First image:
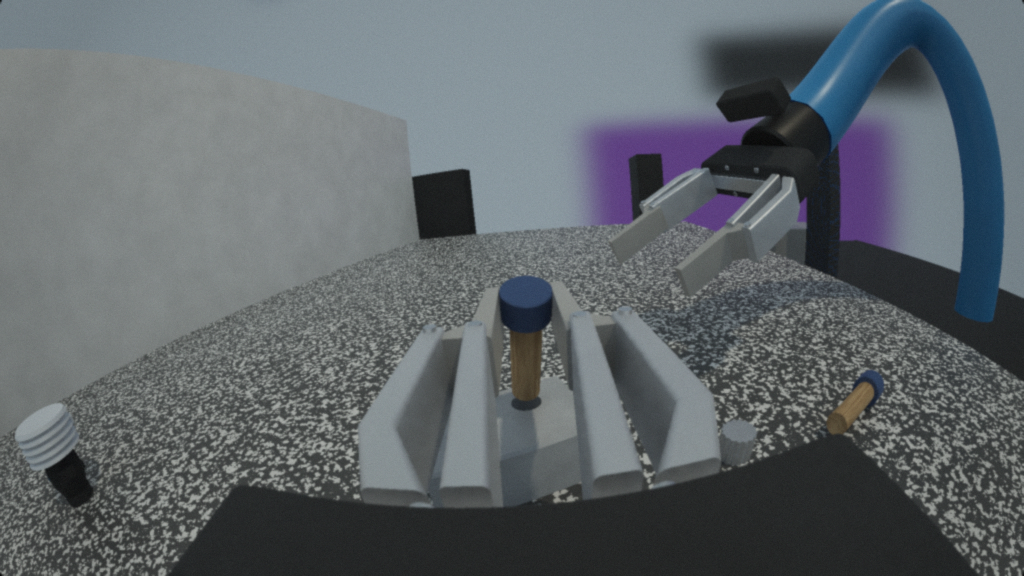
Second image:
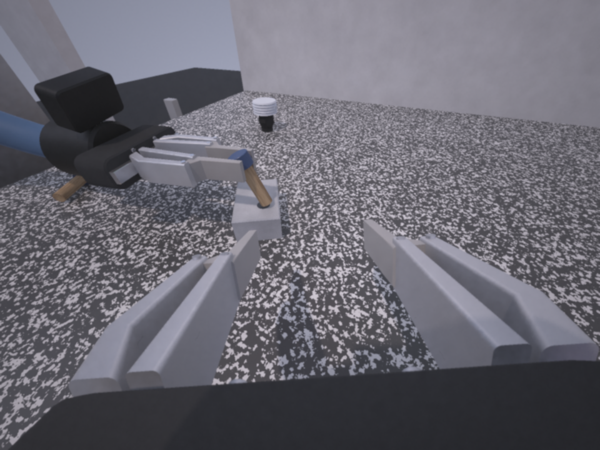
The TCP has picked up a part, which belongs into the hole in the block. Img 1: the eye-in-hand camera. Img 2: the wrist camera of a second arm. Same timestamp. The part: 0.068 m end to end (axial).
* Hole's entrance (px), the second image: (263, 204)
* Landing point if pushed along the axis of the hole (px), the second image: (267, 205)
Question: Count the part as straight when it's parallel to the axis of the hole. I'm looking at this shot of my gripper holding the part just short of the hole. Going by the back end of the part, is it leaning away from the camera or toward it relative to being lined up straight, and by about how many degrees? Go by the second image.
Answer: Away from the camera, 5°
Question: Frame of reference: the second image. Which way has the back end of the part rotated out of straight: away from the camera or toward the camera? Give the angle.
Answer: Away from the camera, 5°
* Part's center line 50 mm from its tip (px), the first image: (526, 322)
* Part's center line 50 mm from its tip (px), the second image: (245, 168)
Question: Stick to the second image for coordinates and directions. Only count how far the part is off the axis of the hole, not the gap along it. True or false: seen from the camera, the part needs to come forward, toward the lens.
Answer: False
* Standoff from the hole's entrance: 5 mm
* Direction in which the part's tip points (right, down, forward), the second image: [0.37, 0.68, 0.63]
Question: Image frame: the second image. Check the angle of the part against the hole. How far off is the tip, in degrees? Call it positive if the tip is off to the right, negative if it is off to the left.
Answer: +21°
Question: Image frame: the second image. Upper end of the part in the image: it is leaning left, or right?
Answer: left
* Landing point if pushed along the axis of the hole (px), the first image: (526, 397)
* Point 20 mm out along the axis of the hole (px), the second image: (261, 191)
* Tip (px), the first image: (525, 389)
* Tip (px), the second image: (266, 202)
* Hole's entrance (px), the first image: (526, 402)
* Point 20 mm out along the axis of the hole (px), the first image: (523, 370)
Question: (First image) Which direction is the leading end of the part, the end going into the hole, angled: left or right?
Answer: left
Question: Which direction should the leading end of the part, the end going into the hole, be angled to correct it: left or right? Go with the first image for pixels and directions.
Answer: right
